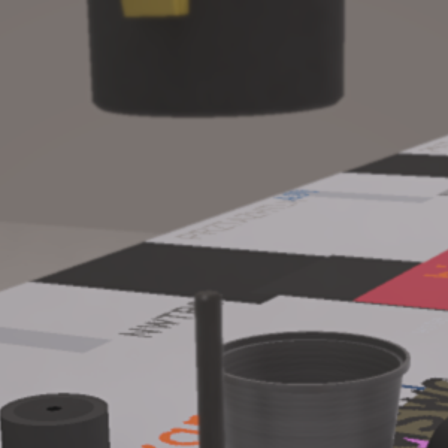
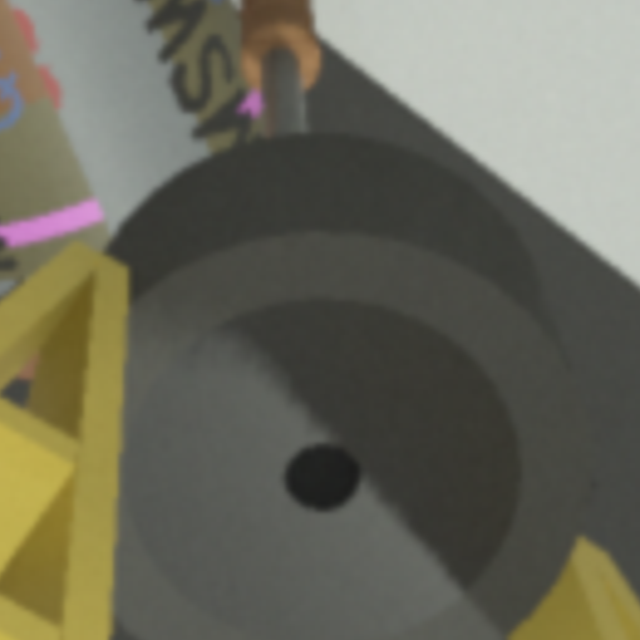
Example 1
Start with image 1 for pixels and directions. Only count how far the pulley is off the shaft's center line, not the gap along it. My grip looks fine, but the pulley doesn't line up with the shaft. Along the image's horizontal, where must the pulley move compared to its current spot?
To the left of it.
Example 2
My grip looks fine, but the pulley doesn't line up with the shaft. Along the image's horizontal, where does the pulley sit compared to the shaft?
To the right of it.
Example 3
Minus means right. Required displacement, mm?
2.2 mm
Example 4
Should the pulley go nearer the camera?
Yes
